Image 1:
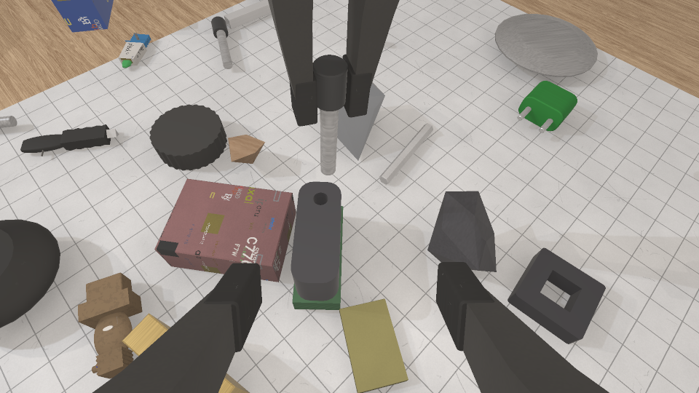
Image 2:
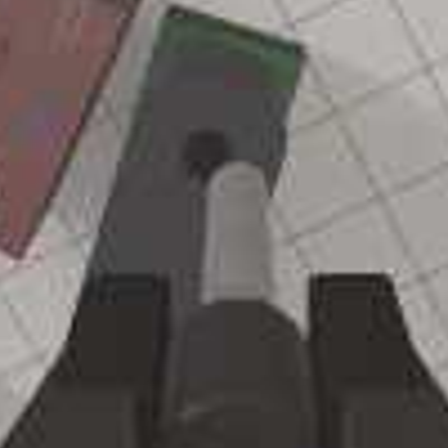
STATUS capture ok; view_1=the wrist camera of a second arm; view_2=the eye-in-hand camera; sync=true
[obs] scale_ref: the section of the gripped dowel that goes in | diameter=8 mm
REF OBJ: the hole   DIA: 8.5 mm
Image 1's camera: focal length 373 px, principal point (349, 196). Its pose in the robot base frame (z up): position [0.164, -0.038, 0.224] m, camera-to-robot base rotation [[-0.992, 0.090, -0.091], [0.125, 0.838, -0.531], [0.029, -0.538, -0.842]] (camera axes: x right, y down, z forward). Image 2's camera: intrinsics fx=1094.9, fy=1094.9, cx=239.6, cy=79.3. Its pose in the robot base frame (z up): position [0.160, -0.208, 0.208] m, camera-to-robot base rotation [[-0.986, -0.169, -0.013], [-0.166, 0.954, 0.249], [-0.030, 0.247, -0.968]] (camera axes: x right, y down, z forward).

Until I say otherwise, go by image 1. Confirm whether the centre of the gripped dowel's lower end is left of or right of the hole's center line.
right
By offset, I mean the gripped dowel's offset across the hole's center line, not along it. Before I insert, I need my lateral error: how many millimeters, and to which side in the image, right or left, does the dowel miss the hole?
5 mm, right
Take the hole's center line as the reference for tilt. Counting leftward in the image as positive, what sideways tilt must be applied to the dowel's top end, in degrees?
2°
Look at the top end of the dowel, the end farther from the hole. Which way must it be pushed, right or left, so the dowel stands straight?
Left
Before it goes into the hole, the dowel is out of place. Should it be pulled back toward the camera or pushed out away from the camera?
Pulled back
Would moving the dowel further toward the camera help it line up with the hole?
Yes
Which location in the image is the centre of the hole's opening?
(320, 198)
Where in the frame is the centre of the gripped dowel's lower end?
(328, 169)
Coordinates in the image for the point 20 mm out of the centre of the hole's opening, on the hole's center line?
(319, 178)
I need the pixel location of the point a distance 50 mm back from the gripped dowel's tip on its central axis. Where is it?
(329, 96)
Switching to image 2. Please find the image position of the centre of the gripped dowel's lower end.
(238, 189)
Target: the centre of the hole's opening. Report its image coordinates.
(207, 155)
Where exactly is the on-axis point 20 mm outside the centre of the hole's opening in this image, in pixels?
(199, 200)
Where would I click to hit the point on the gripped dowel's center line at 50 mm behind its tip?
(238, 372)
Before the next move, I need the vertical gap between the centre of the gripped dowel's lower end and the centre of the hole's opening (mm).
23 mm
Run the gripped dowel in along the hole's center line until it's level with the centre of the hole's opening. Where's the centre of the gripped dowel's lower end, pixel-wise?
(242, 140)
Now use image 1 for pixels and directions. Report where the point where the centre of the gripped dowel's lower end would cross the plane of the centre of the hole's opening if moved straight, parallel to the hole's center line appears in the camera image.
(328, 192)
